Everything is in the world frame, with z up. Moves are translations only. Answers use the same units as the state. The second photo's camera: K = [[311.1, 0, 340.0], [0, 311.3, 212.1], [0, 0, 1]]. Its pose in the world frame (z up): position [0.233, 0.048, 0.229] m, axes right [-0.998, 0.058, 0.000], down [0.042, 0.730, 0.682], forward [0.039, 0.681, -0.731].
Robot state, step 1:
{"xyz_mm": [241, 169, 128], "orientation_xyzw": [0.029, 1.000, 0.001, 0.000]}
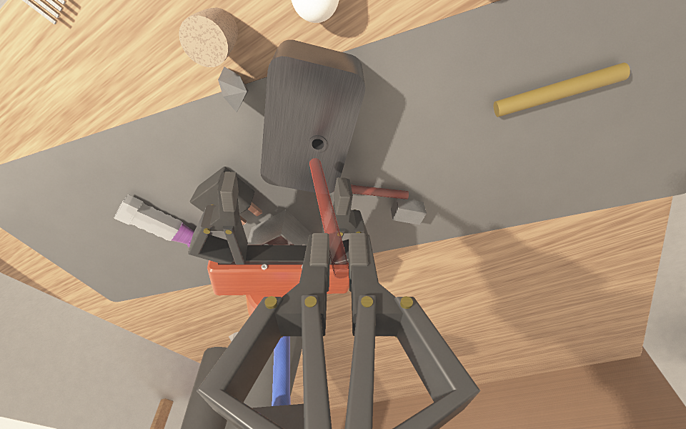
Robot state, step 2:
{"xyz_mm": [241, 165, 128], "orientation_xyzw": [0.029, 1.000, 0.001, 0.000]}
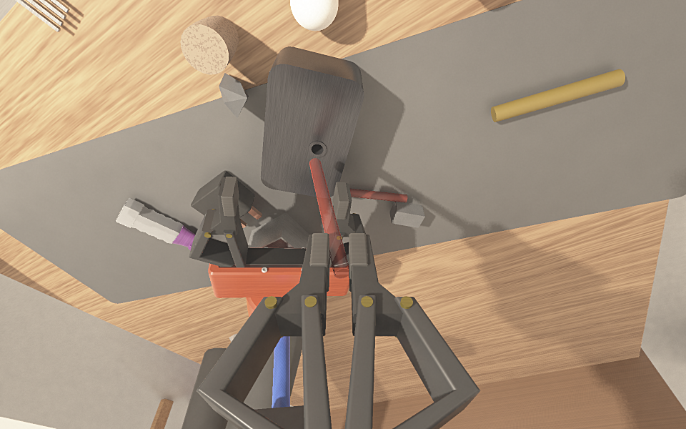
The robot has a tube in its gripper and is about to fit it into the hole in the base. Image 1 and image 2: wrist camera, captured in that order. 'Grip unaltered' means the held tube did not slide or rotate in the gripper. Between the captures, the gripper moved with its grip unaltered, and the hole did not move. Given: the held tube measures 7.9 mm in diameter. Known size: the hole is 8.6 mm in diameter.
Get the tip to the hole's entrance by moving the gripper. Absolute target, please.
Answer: [240, 164, 113]
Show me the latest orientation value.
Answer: [0.029, 1.000, 0.001, 0.000]
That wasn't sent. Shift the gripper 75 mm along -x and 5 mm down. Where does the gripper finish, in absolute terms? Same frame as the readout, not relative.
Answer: [166, 165, 123]
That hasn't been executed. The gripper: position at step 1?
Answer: [241, 169, 128]
